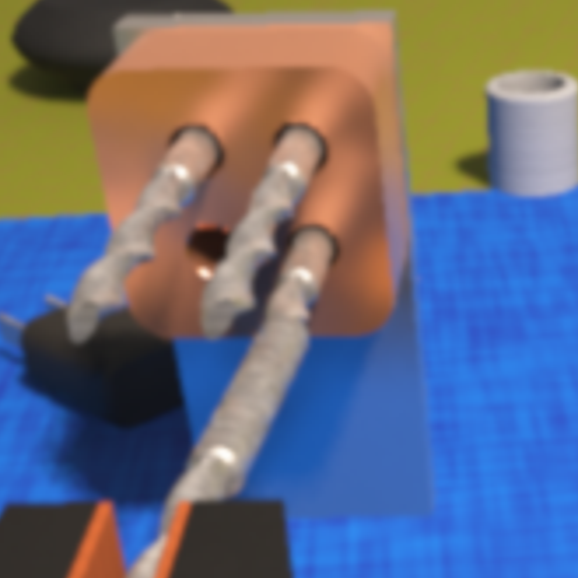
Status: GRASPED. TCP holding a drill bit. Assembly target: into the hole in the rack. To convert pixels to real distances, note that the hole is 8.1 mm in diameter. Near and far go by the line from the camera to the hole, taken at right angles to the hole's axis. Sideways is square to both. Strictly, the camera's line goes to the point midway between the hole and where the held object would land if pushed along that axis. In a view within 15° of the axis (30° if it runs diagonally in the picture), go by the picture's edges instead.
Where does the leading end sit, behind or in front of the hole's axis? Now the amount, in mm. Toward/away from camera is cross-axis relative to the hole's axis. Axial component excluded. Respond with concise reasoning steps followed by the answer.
Leading end at (286, 334), hole at (213, 251)
Gap along the axis ≈ 47.0 mm
Pushed straight in, it lands at (337, 200)
Its miss has a component of 101.2 px toward the viewer
Scale that way ≈ 5.98 px/mm
Offset = 101.2 / 5.98 = 16.9 mm
So: In front, 16.9 mm
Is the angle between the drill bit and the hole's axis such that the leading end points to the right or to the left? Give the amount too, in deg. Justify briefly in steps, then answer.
Leading end at (286, 334)
30 mm back along its center line: (227, 449)
If it were straight, that would be at (240, 453)
The difference has a component of 13.6 px to the left
At about 9.5 px/mm, that's 13.6 / 9.5 = 1.4 mm
Its rear end leans asin(1.4 / 30) = 3° that way, so its leading end points to the right
So: Right, 3 degrees
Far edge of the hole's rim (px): (204, 272)
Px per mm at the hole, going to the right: 6.7
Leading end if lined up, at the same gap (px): (138, 390)
